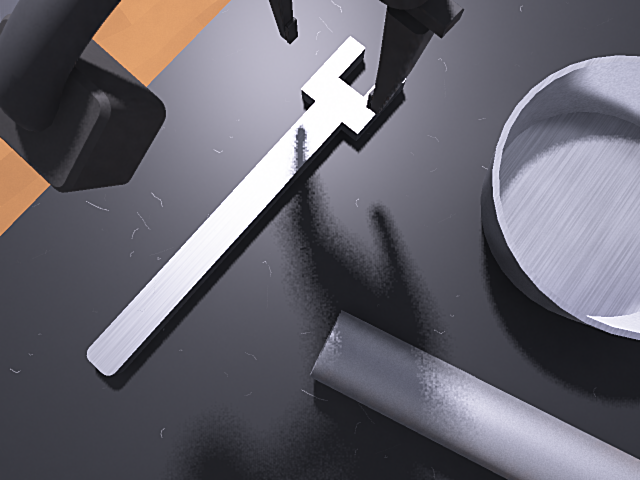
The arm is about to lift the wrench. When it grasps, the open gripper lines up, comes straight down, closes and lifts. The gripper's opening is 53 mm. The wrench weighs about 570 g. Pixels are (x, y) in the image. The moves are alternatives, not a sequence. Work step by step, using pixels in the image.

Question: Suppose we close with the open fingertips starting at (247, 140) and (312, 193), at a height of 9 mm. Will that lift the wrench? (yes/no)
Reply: Way in: clear.
The fingers overlap it by 3 mm from their tips.
Width at the pads: 20 mm
Once gripped, the pads press on it head-on.
Weight: about 570 g
Center of mass: (260, 191), 19 mm horizontally from the middle of where it's gripped
The pads can hold that.
Answer: yes

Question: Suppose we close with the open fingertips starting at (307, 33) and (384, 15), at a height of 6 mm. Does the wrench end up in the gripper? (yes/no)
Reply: Way in: clear.
Between the pads: nothing. They close 10 mm to the side of it.
Answer: no

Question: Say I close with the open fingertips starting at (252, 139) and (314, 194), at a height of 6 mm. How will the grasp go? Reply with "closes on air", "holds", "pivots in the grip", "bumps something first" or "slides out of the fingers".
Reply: Way in: clear.
The fingers overlap it by 6 mm from their tips.
Width at the pads: 20 mm
Once gripped, the pads press on it head-on.
Weight: about 570 g
Center of mass: (260, 191), 21 mm horizontally from the middle of where it's gripped
The pads can hold that.
Answer: holds

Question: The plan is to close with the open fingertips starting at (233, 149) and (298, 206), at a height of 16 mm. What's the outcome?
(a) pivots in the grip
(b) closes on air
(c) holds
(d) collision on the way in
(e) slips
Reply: Way in: clear.
Between the pads: nothing. They close 4 mm short of it.
Answer: b

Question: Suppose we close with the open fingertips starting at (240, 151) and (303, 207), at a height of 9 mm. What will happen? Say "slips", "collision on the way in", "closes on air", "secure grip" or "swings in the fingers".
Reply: Way in: clear.
The fingers overlap it by 4 mm from their tips.
Width at the pads: 20 mm
Once gripped, the pads press on it head-on.
Weight: about 570 g
Center of mass: (260, 191), 10 mm horizontally from the middle of where it's gripped
The pads can hold that.
Answer: secure grip

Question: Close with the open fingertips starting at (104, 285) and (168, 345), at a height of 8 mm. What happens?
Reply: Way in: clear.
The fingers overlap it by 4 mm from their tips.
Width at the pads: 20 mm
Once gripped, the pads press on it head-on.
Weight: about 570 g
Center of mass: (260, 191), 102 mm horizontally from the middle of where it's gripped
That's more twist than the pads can resist.
Answer: It swings in the fingers, since they grip too far from its center of mass.
